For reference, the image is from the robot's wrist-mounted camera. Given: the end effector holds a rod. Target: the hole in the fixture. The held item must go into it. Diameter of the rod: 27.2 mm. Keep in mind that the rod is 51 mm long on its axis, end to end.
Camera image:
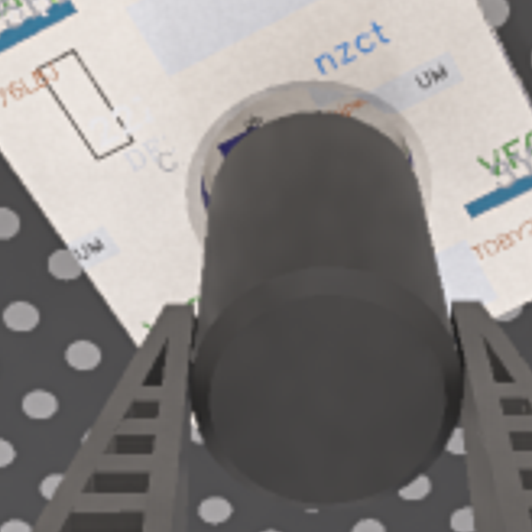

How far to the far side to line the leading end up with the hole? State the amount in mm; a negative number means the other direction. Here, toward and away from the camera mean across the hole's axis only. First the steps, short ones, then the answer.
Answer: Leading end at x=315, y=206, hole at x=309, y=193
Gap along the axis ≈ 7.9 mm
Pushed straight in, it lands at x=311, y=178
Its miss has a component of 14.6 px to the near side
Scale that way ≈ 6.69 px/mm
Offset = 14.6 / 6.69 = 2.2 mm
Answer: +2.2

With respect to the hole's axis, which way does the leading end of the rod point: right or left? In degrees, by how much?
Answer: Right, 2°

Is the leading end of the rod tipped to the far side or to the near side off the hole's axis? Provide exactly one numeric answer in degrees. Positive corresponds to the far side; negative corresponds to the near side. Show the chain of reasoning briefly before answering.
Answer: If it were straight, the rod would be seen about 29° from end-on
It's seen about 22° from end-on
Its back end leans 29 - 22 = 7° to the near side, so its leading end points to the far side
Answer: +7

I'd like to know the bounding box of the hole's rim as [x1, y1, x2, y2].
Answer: [201, 95, 416, 285]

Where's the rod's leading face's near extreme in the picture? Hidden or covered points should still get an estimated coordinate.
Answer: x=303, y=122

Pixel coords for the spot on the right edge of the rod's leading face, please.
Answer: x=405, y=195

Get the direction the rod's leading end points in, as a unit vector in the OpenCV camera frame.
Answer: [-0.01, -0.35, 0.94]

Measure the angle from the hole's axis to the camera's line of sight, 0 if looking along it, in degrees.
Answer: 28°

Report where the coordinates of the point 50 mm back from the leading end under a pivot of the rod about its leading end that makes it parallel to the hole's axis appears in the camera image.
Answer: x=348, y=445
